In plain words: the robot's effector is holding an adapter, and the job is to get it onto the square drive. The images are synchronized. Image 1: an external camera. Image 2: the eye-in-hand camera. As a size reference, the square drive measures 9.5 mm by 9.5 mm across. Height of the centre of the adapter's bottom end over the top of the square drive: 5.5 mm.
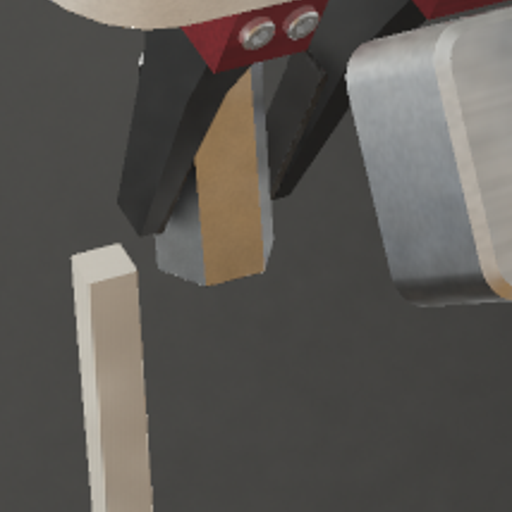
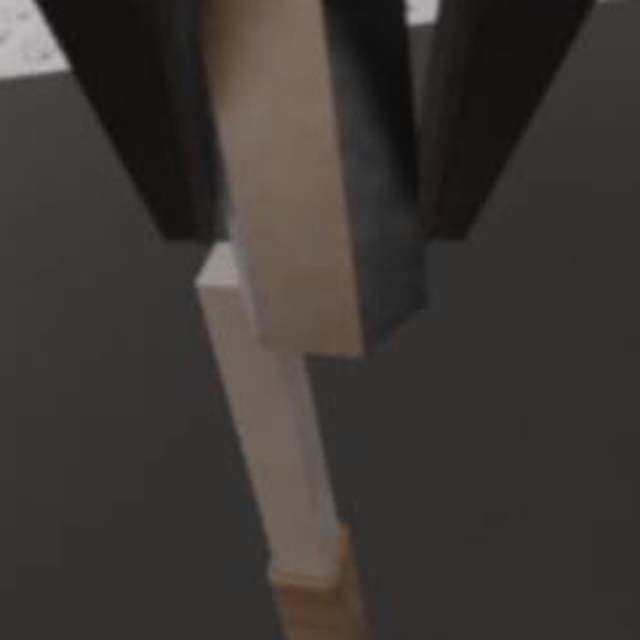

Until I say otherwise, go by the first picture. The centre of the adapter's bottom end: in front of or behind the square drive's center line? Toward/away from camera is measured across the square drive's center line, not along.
in front
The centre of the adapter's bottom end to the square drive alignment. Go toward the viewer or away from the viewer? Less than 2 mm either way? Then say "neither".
away
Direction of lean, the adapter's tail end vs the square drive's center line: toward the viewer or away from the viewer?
away
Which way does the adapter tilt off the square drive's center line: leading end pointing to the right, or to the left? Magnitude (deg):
right, 2 degrees
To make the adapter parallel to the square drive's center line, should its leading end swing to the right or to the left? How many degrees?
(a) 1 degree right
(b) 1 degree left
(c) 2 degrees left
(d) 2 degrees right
c
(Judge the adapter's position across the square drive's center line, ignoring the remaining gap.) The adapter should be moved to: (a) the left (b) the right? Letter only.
a
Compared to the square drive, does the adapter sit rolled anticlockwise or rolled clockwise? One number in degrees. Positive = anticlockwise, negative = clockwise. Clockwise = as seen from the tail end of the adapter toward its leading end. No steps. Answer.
-1
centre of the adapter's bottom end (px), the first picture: (216, 255)
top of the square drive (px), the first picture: (103, 263)
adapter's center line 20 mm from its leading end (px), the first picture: (207, 155)
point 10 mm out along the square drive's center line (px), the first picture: (100, 217)
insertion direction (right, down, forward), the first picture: [0.08, 0.81, 0.59]
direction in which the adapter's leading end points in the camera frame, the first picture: [0.11, 0.85, 0.52]
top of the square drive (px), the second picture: (239, 263)
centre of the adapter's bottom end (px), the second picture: (332, 301)
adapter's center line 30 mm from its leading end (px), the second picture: (296, 40)
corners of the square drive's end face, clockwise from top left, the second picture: (217, 242), (282, 243), (263, 287), (194, 285)
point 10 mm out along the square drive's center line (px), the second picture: (224, 201)
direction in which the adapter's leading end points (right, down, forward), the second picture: [0.12, 0.89, 0.45]
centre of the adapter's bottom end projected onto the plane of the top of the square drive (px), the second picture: (338, 338)
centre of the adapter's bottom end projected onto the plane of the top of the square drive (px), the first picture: (217, 280)
